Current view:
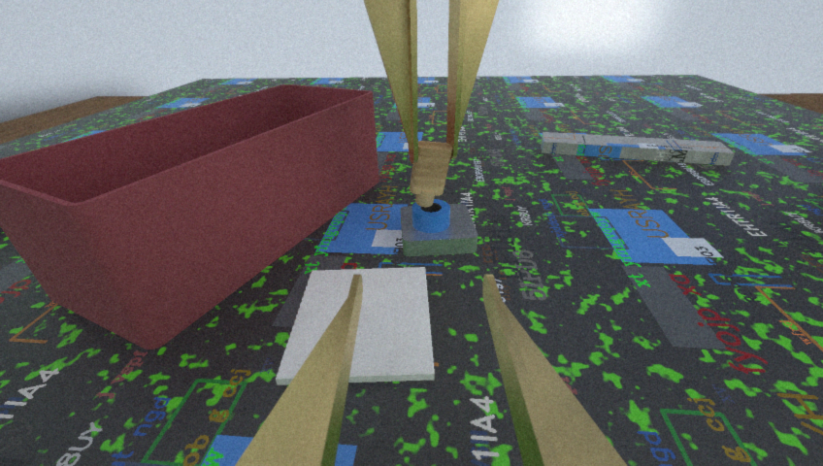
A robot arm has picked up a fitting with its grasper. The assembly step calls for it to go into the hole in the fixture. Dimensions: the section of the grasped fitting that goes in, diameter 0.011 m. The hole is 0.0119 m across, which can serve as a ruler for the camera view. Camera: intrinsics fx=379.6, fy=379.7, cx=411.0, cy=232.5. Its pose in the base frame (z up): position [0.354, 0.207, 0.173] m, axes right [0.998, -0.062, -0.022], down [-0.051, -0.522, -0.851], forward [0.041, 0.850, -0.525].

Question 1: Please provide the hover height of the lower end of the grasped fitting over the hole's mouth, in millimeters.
4.2 mm

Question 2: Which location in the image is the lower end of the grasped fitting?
[424, 201]

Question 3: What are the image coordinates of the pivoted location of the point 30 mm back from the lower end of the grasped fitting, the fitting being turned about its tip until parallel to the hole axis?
[423, 154]

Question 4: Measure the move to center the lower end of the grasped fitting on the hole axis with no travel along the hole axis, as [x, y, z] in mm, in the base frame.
[4.3, 0.5, 0.0]

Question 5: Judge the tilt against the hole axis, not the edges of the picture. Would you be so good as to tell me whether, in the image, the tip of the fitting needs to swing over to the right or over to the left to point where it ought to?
It needs to swing 9° over to the right.

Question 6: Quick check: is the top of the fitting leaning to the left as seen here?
No.

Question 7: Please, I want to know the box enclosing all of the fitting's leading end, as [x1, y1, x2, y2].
[415, 196, 432, 207]

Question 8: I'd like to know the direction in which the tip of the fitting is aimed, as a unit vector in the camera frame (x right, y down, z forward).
[-0.12, 0.75, 0.65]

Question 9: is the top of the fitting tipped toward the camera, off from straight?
yes

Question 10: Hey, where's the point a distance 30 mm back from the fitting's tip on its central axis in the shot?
[431, 158]

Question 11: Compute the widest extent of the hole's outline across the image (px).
19 px

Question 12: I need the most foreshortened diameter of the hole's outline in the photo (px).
9 px

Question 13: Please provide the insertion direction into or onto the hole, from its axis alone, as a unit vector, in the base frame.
[0.00, 0.00, -1.00]

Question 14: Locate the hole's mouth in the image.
[431, 207]

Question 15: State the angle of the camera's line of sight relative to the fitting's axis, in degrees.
54°

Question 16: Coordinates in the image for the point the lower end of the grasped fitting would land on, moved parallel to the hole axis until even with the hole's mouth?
[424, 208]
